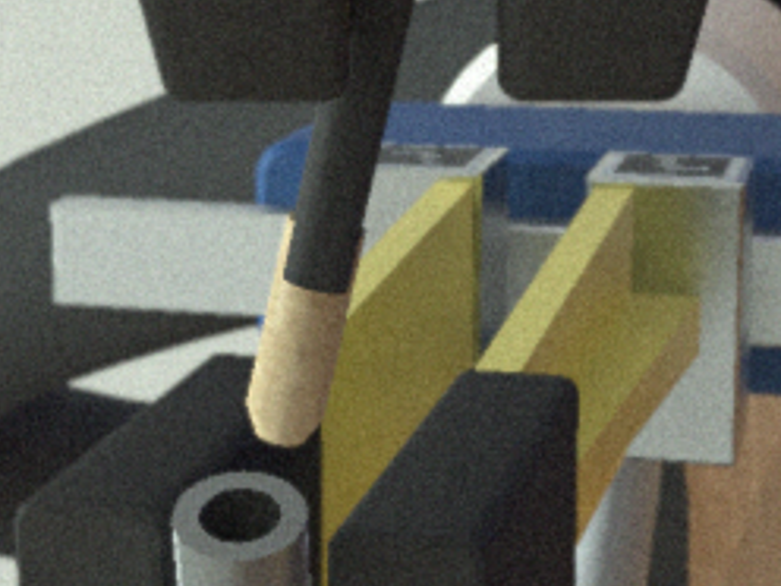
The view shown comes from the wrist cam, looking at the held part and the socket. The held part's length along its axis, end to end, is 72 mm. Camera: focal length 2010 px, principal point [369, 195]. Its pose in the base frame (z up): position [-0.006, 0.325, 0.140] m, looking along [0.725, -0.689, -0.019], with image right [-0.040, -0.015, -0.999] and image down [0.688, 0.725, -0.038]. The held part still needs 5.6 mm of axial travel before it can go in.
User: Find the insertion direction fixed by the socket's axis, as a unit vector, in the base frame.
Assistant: [0.97, 0.26, -0.06]

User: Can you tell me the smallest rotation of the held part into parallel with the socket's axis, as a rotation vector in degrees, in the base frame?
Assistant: [-4, 13, -16]

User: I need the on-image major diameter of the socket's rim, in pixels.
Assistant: 83 px

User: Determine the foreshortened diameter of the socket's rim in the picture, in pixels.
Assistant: 54 px

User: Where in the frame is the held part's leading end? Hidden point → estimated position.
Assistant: [279, 434]

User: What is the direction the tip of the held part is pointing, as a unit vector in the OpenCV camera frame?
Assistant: [-0.22, 0.94, 0.26]

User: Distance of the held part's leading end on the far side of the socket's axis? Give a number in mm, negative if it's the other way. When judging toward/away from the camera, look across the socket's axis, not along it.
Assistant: +0.3

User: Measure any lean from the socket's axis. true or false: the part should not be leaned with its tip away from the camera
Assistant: false

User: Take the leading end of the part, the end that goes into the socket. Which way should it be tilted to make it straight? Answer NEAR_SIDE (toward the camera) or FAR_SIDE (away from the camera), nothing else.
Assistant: FAR_SIDE

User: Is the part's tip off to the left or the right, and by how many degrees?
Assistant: The left, 14.5°

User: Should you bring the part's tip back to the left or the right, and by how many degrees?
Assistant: The right, 14.5°

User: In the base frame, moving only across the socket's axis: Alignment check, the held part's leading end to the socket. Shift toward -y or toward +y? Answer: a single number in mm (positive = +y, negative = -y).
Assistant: +0.5

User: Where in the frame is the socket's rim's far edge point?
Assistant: [238, 488]

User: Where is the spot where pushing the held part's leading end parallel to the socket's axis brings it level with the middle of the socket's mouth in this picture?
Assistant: [283, 509]

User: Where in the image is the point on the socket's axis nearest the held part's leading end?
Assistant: [235, 440]
